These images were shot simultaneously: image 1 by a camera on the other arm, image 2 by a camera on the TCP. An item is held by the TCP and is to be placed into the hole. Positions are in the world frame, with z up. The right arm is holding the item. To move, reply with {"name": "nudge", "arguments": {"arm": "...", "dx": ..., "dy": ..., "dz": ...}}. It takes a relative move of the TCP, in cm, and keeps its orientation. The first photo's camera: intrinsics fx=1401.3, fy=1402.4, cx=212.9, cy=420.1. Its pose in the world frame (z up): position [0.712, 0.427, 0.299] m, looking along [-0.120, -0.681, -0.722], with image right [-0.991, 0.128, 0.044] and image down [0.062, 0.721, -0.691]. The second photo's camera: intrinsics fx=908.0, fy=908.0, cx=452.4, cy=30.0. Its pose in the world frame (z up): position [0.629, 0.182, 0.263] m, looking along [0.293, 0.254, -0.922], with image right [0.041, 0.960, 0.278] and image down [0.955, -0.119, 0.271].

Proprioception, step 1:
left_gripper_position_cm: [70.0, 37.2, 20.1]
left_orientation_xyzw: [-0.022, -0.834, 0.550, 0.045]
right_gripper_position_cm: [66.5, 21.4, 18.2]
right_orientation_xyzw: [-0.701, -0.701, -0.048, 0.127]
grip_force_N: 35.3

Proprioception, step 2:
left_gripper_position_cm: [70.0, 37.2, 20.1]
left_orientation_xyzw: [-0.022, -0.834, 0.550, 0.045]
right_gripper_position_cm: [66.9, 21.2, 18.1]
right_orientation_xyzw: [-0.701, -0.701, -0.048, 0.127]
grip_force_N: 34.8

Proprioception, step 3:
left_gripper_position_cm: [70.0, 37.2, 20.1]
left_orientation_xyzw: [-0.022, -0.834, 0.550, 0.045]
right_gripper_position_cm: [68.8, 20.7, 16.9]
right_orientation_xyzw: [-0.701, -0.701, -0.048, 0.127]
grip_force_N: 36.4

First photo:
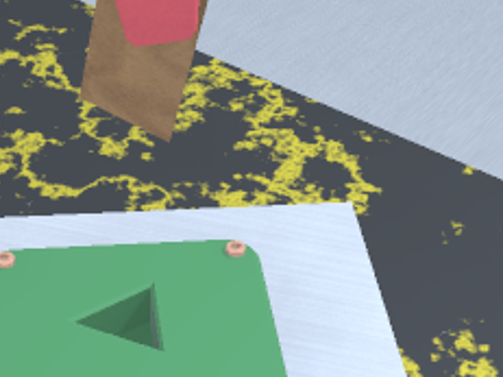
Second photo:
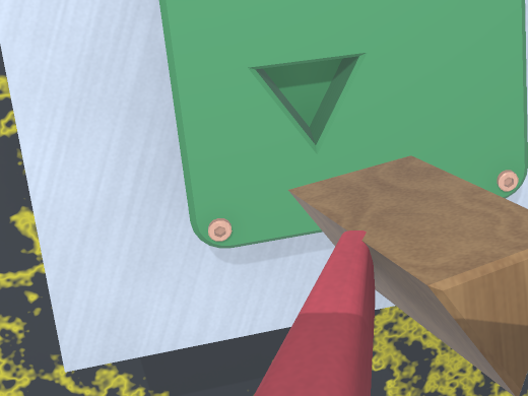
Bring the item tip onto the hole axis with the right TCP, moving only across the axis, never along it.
{"name": "nudge", "arguments": {"arm": "right", "dx": 0.2, "dy": 0.1, "dz": 0.0}}

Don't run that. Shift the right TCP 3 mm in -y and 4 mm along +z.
{"name": "nudge", "arguments": {"arm": "right", "dx": 0.0, "dy": -0.3, "dz": 0.4}}

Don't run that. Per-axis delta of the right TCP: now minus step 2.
[1.9, -0.5, -1.2]

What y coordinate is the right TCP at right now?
20.7 cm
